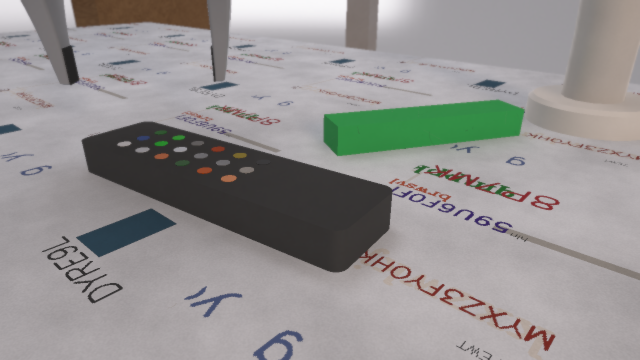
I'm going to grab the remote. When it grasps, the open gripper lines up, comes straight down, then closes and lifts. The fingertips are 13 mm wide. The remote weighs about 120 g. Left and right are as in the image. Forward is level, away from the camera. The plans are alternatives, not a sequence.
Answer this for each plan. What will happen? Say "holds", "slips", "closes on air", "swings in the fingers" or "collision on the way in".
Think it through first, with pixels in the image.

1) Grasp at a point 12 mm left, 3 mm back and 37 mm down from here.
Open fingertips: (67, 144) and (200, 139)
Their height above the table: 8 mm
Way in: clear.
The fingers overlap it by 10 mm from their tips.
They meet a corner or a slope.
That's too steep for friction to hold.
Answer: slips

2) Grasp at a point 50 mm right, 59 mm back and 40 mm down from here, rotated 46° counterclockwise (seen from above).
Open fingertips: (145, 215) and (267, 161)
Their height above the table: 6 mm
Way in: clear.
The fingers overlap it by 13 mm from their tips.
Width at the pads: 46 mm
Once gripped, the pads press on it head-on.
Weight: about 120 g
Center of mass: (219, 178), 1 mm horizontally from the middle of where it's gripped
The pads can hold that.
Answer: holds

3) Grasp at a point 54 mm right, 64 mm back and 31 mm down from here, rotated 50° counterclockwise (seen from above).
Open fingertips: (151, 203) and (269, 148)
Their height above the table: 15 mm
Way in: clear.
The fingers overlap it by 4 mm from their tips.
Width at the pads: 46 mm
Once gripped, the pads press on it head-on.
Weight: about 120 g
Center of mass: (219, 178), 4 mm horizontally from the middle of where it's gripped
The pads can hold that.
Answer: holds
